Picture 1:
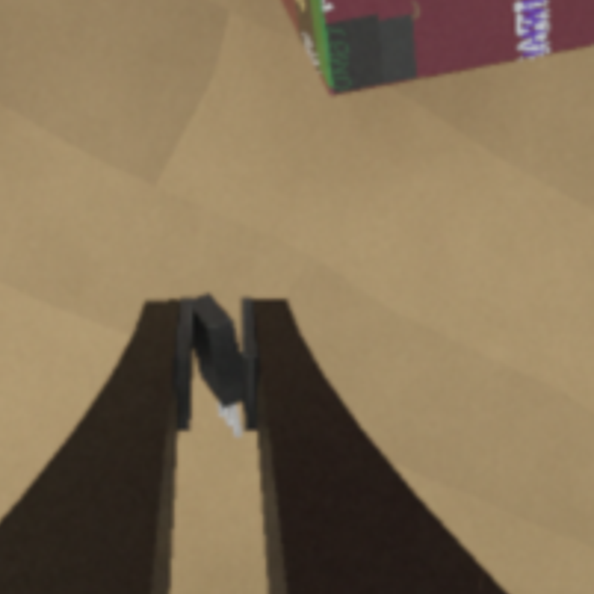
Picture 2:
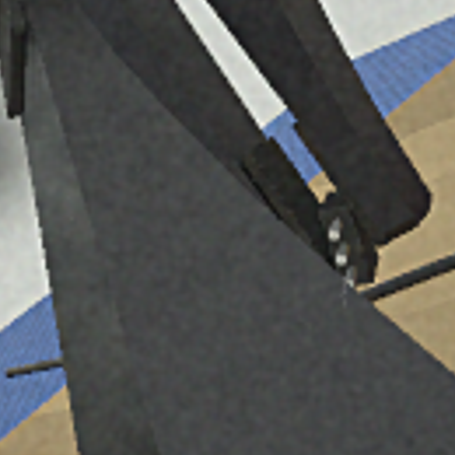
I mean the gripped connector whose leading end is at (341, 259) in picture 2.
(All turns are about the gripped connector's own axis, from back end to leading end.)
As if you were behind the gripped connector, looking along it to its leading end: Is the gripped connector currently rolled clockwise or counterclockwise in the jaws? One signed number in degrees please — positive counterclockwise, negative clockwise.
19.9
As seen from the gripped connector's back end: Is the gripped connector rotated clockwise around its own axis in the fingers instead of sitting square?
no
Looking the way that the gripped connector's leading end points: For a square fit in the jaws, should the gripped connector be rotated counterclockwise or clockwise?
clockwise
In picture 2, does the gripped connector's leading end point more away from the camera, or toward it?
toward
